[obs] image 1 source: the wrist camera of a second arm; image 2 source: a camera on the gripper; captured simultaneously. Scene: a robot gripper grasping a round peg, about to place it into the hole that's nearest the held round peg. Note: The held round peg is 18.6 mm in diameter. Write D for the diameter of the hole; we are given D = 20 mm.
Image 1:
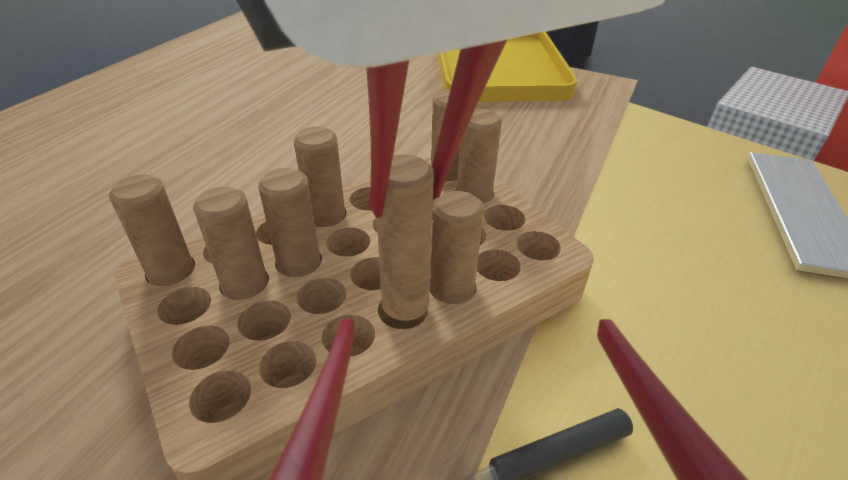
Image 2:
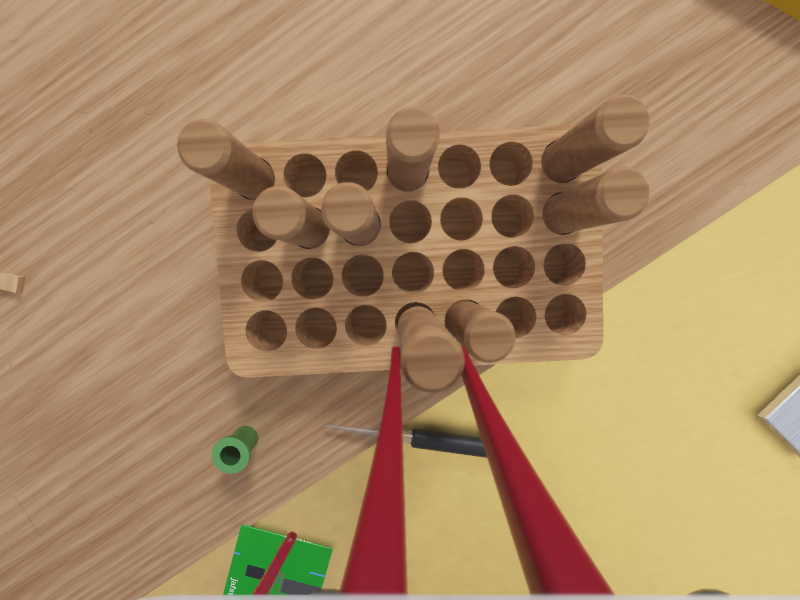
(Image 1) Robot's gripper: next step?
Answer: Shift the round peg 1.0 mm left. Then guide it straight in.
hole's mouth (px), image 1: (403, 309)
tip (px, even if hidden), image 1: (405, 304)
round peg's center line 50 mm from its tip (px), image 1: (404, 202)
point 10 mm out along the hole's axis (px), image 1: (402, 292)
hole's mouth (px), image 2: (415, 322)
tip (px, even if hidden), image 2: (417, 325)
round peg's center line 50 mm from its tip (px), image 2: (428, 351)
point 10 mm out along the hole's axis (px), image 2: (417, 326)
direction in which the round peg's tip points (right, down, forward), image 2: [0.00, -0.07, 1.00]
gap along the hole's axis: 3.1 mm
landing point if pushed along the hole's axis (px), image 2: (417, 324)
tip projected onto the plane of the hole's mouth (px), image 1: (405, 310)
